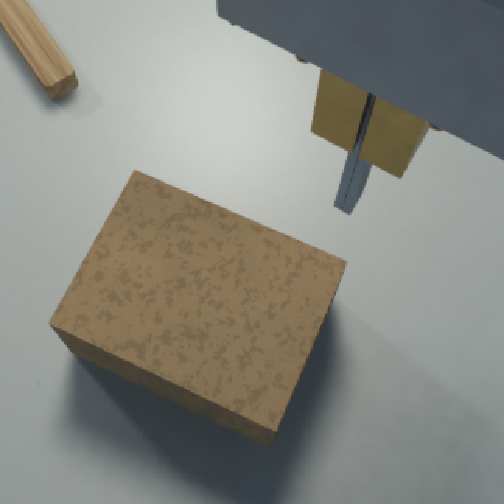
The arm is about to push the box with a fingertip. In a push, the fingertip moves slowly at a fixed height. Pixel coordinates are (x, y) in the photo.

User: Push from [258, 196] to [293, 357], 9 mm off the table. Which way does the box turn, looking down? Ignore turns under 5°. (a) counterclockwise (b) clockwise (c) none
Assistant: b
